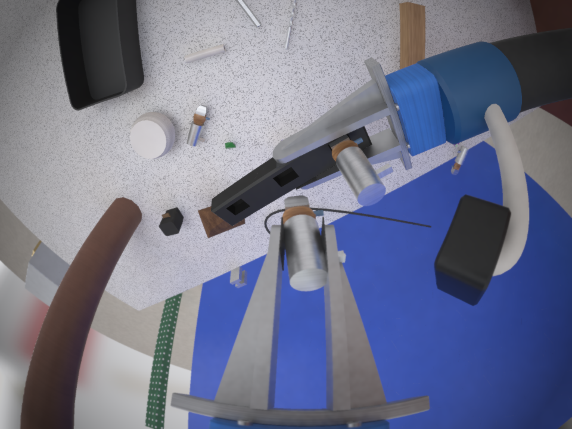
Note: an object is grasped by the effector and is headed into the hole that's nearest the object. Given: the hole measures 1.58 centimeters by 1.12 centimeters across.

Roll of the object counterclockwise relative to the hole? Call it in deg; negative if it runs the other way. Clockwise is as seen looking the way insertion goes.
-29
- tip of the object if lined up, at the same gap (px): [293, 205]
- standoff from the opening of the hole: 28.9 mm
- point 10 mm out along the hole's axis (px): [288, 186]
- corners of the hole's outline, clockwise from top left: [272, 178], [291, 166], [299, 176], [281, 187]
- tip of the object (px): [295, 199]
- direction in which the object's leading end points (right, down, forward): [-0.07, -0.61, 0.79]
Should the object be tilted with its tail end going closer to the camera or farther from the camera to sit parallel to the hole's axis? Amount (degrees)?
11 deg farther
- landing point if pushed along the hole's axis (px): [287, 171]
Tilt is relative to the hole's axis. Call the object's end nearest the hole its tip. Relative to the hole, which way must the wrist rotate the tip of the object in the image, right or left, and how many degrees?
Left, 3 degrees
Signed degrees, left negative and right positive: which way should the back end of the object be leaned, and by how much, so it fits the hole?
+3°
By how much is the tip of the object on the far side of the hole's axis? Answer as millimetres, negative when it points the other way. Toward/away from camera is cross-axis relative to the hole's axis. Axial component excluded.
-4.7
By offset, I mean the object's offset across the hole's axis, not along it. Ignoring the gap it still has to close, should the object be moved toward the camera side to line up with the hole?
No
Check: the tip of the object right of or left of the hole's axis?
right
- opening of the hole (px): [286, 177]
